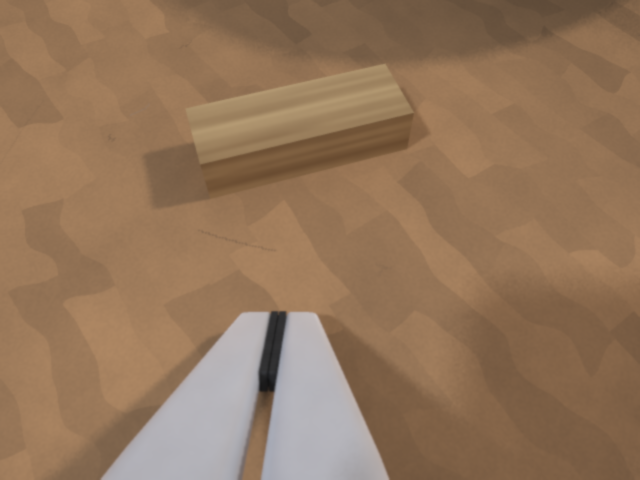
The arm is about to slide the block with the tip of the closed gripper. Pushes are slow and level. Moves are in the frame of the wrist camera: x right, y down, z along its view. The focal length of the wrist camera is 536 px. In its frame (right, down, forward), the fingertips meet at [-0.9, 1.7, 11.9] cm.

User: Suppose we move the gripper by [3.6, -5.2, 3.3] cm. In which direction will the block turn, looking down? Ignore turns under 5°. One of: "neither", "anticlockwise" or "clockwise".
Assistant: anticlockwise

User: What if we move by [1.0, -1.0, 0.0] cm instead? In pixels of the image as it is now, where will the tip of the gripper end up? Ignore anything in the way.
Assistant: [323, 275]
